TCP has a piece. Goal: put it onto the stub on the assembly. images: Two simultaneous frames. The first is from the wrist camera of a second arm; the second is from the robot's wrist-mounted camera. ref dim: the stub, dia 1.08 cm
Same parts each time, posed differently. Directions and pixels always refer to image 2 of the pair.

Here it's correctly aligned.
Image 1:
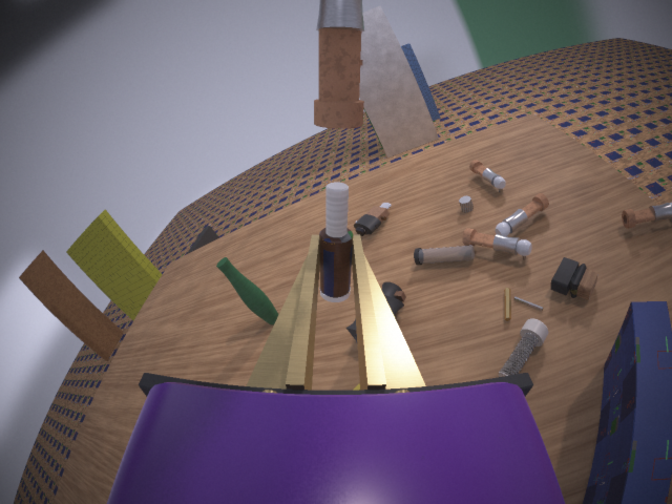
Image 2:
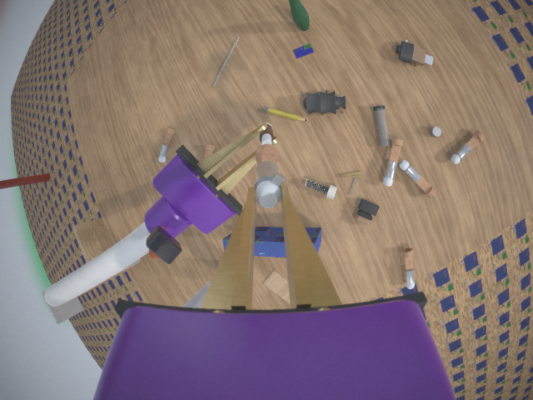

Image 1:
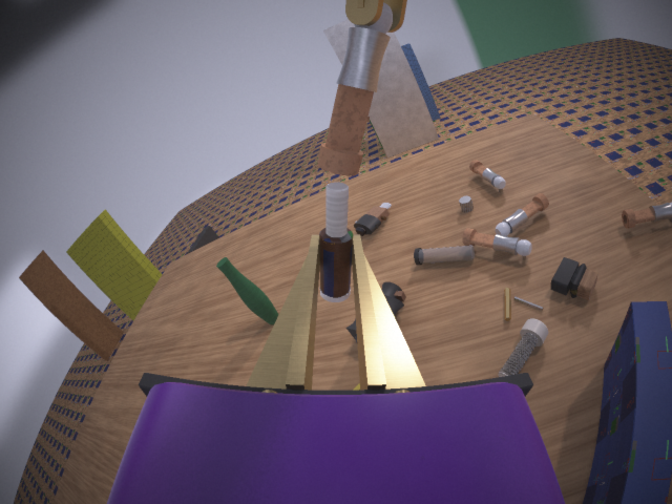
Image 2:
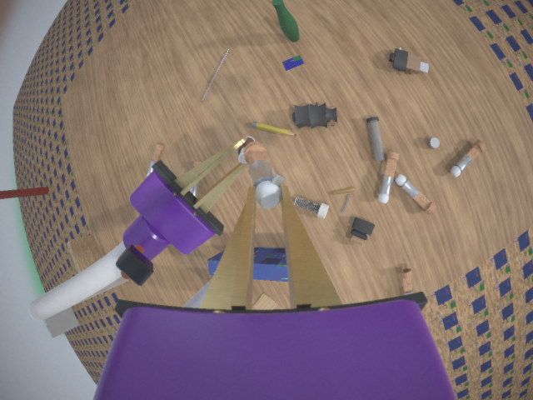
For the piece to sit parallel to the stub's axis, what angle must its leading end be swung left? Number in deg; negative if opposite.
-10.3
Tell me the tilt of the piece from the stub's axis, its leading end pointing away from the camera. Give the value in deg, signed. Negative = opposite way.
-4.6
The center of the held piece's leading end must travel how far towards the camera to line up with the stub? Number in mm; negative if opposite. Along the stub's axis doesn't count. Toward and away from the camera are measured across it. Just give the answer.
-10.5
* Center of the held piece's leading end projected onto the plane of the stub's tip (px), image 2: (254, 150)
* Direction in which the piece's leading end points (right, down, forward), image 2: [-0.16, -0.55, 0.82]
